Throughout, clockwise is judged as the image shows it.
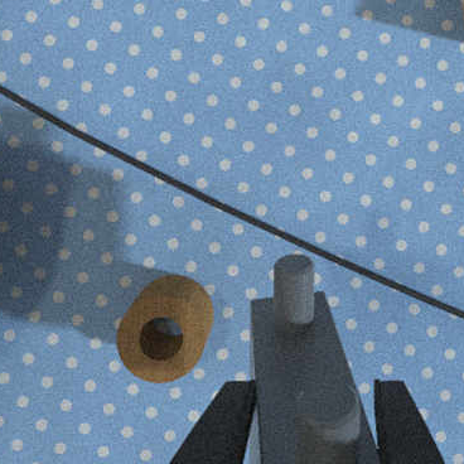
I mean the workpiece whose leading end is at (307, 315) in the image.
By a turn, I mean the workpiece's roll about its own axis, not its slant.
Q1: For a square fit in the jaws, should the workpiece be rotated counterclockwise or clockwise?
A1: Clockwise

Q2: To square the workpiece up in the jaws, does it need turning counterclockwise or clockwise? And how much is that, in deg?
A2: Clockwise, 12°

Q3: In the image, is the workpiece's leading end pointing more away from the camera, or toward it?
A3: Toward
